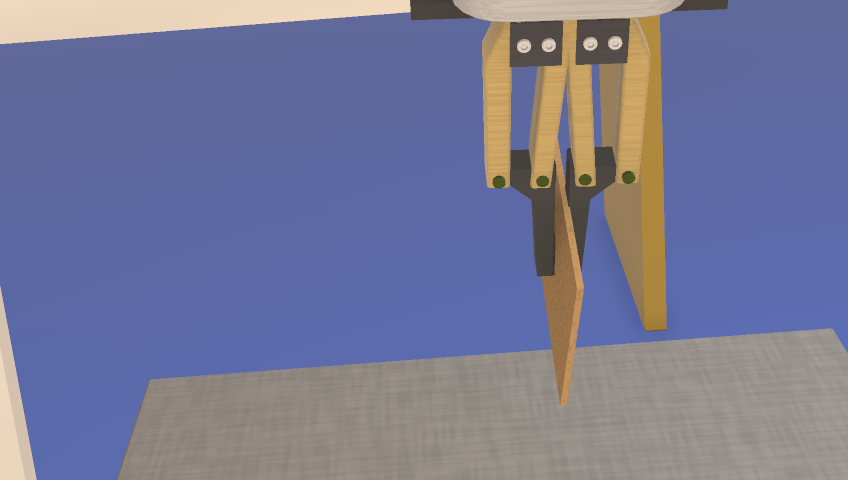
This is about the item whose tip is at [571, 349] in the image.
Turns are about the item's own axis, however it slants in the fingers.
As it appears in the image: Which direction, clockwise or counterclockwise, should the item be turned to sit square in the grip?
counterclockwise
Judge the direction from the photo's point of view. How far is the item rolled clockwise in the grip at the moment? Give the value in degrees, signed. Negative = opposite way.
+4
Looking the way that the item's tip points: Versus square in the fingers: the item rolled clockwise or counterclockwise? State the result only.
counterclockwise
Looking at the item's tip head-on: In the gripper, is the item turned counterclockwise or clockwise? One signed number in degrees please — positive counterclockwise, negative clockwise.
-4
